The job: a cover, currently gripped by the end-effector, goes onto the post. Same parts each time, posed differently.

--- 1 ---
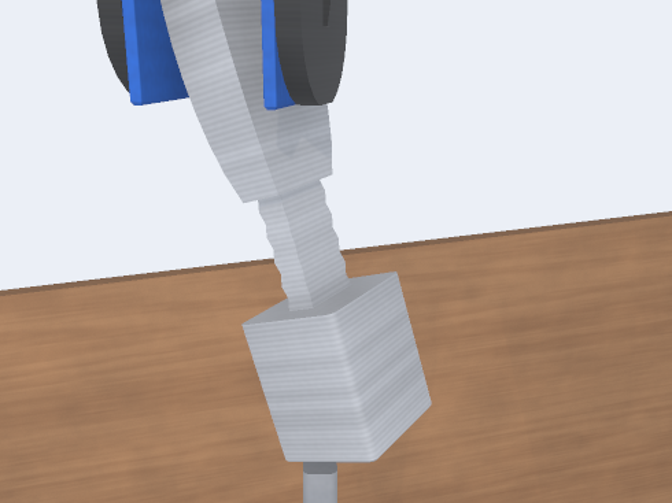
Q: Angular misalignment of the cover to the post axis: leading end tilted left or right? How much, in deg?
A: 16 deg right

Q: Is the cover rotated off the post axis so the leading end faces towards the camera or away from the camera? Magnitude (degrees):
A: 3 deg towards

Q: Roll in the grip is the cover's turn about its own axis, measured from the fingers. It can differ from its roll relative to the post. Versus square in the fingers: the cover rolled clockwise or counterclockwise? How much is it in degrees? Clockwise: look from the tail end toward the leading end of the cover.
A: 18 deg clockwise

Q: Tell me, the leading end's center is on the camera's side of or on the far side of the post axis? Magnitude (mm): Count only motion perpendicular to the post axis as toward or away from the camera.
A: 0.8 mm to the far side

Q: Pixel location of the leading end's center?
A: (360, 432)

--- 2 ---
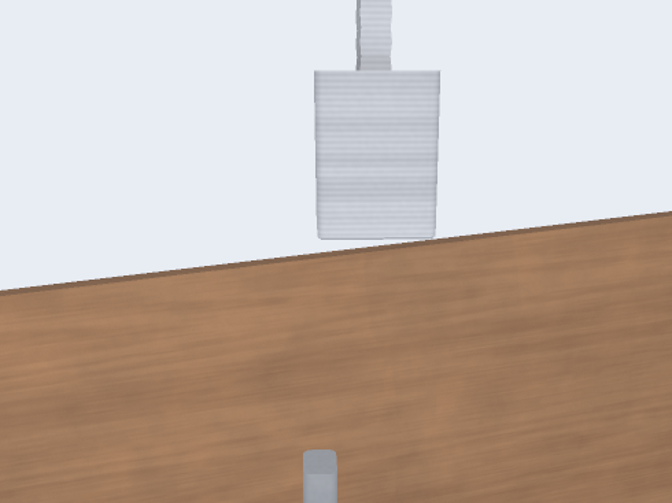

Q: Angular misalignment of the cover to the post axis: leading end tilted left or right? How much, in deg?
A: 1 deg right

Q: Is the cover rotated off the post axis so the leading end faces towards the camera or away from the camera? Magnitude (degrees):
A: 0 deg

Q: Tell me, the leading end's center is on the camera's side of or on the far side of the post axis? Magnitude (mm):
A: 6.4 mm to the far side

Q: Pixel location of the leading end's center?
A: (372, 227)

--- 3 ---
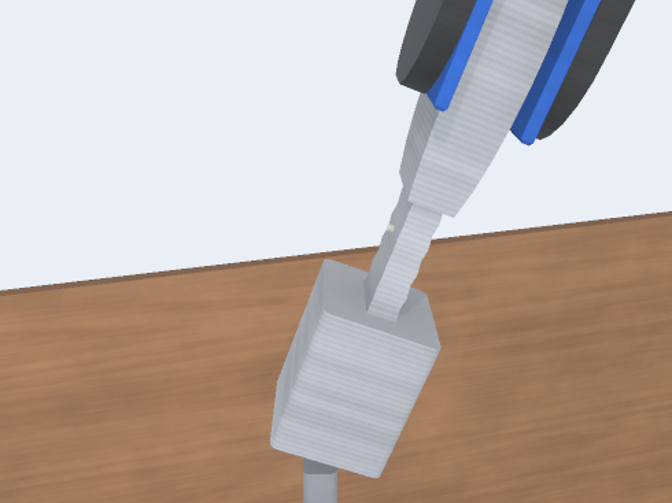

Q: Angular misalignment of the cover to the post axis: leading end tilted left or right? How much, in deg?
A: 20 deg left

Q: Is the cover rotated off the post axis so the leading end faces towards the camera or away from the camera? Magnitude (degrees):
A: 8 deg away

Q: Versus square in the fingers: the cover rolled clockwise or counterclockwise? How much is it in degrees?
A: 0 deg

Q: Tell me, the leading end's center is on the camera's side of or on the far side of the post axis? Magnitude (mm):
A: 1.2 mm to the camera's side

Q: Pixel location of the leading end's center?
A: (325, 427)

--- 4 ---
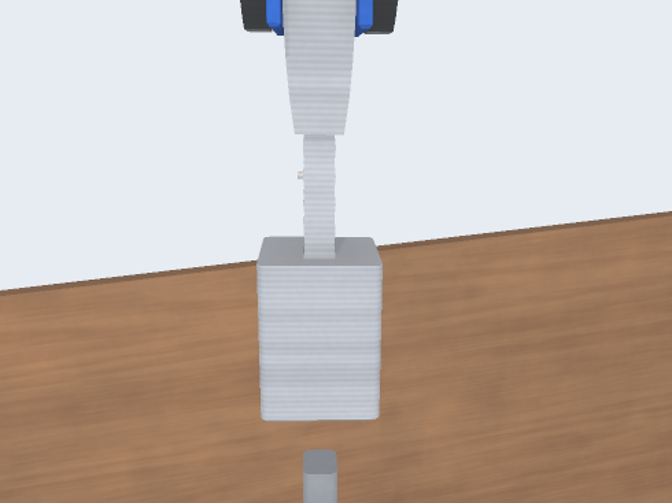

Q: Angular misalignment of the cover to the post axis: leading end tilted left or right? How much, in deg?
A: 0 deg

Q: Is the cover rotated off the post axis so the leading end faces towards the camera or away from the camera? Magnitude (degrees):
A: 0 deg

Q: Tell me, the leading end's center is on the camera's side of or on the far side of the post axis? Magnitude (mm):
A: 0.0 mm

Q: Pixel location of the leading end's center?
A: (319, 395)

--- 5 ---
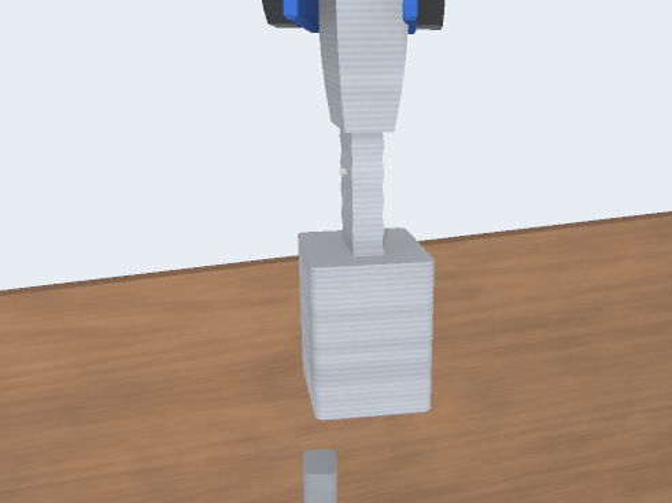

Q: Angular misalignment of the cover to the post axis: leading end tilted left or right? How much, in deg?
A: 1 deg right

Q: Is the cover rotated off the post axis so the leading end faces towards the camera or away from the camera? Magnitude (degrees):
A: 3 deg away

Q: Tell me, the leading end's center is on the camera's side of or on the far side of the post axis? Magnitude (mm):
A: 0.5 mm to the far side

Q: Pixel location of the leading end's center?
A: (363, 388)

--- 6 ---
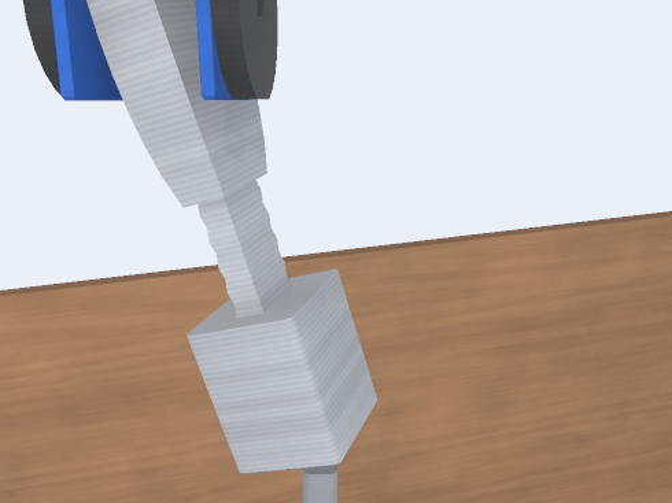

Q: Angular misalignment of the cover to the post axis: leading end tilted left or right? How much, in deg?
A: 17 deg right

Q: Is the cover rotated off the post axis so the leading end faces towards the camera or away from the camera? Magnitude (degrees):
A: 1 deg away

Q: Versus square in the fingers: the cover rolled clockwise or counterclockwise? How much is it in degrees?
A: 13 deg clockwise

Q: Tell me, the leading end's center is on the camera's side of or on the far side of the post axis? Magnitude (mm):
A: 1.1 mm to the camera's side

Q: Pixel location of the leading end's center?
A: (311, 435)

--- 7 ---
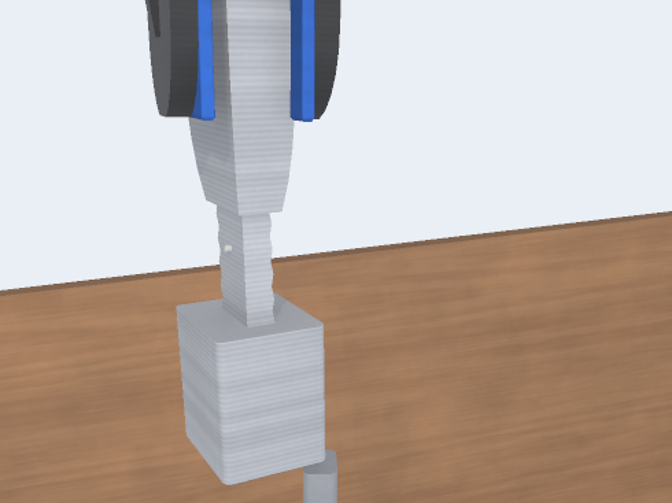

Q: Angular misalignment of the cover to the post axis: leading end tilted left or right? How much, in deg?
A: 1 deg right

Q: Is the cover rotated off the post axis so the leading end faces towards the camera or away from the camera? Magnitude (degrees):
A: 1 deg away

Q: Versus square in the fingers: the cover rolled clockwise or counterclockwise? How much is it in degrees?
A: 9 deg counterclockwise

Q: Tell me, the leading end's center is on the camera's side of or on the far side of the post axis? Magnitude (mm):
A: 3.8 mm to the far side

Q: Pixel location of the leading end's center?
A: (254, 447)

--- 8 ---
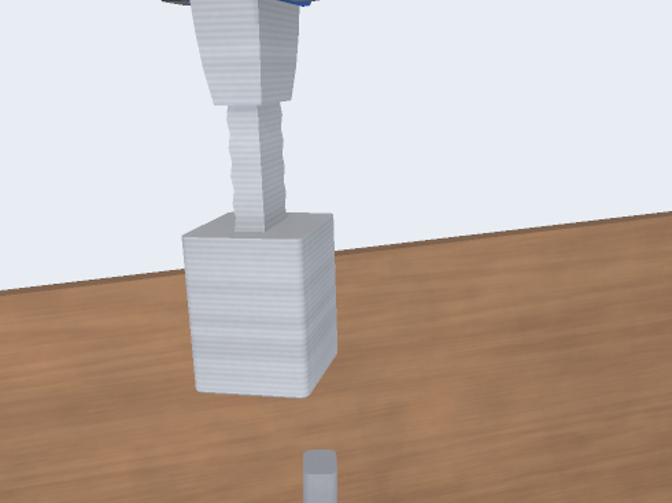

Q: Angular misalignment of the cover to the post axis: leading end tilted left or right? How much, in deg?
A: 2 deg right

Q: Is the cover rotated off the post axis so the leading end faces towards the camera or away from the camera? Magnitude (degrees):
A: 0 deg

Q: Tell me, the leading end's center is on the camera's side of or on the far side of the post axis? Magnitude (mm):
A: 0.9 mm to the far side

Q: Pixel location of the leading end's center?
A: (270, 371)
